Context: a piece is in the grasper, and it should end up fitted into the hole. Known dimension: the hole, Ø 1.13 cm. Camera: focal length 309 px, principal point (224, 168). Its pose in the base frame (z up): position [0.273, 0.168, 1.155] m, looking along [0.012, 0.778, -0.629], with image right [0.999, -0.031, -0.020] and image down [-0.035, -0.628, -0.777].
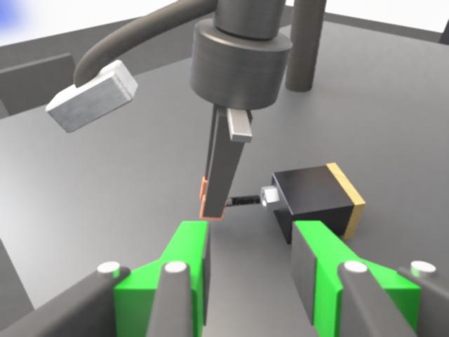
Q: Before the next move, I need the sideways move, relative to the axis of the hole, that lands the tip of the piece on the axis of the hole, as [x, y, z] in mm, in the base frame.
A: [0.0, -0.3, -0.5]
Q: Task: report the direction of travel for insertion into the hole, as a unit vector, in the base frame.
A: [0.99, 0.15, 0.00]
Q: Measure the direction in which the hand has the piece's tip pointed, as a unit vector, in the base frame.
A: [0.99, 0.10, -0.03]
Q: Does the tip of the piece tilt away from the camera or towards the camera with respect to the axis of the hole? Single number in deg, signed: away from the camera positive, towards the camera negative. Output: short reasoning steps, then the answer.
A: If it were straight, the piece would be seen about 77° from end-on
It's seen about 77° from end-on
Its rear end leans 77 - 77 = 0°
Answer: 0
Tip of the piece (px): (259, 199)
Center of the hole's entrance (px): (263, 199)
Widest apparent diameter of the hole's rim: 11 px
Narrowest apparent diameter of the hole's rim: 3 px
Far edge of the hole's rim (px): (262, 199)
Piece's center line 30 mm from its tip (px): (231, 201)
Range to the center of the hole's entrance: 32.3 cm
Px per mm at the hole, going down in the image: 1.0
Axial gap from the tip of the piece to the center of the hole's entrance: 4.4 mm
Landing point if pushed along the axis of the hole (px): (263, 198)
